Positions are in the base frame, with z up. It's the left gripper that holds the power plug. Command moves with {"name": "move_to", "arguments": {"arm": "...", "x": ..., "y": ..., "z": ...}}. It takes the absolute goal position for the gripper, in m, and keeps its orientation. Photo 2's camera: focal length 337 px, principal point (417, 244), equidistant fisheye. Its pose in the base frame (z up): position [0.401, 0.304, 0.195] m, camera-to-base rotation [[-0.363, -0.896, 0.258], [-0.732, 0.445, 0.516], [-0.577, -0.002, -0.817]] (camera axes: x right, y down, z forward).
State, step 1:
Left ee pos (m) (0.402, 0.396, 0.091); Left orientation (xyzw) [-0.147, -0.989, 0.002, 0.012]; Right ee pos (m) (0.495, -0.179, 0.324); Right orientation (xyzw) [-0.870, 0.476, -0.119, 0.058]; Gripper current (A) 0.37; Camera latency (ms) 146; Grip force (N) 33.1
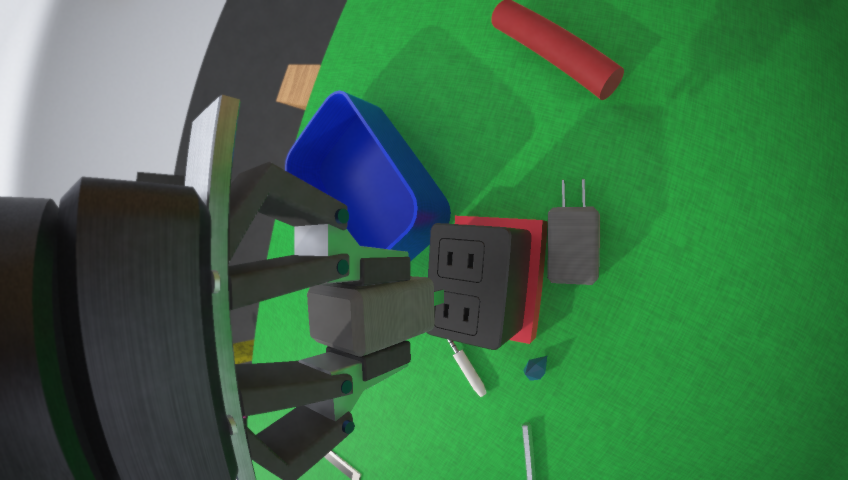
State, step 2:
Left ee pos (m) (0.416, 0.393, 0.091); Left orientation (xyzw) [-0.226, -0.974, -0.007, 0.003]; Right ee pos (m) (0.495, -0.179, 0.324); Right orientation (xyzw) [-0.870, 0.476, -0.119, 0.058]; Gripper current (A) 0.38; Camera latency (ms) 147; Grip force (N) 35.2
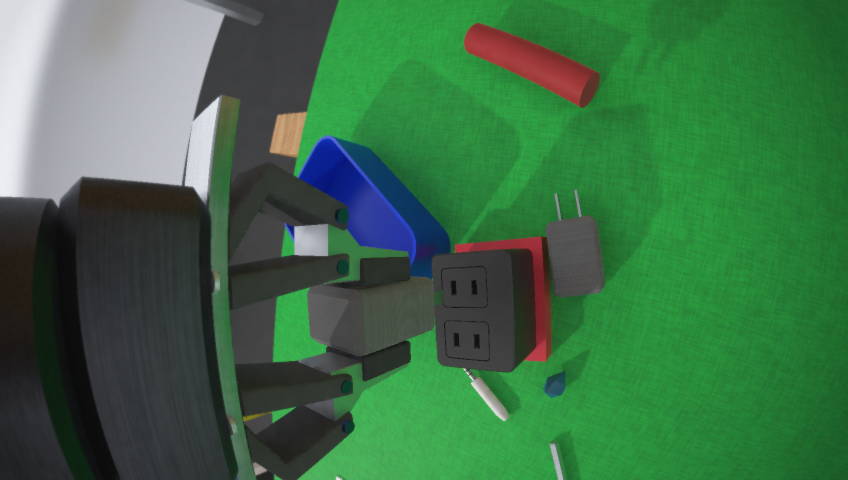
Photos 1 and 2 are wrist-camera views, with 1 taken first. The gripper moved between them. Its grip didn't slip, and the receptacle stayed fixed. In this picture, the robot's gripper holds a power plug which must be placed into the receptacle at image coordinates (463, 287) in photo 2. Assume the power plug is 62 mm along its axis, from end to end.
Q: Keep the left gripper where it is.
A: {"name": "move_to", "arguments": {"arm": "left", "x": 0.416, "y": 0.393, "z": 0.091}}

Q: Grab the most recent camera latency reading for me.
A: 147 ms
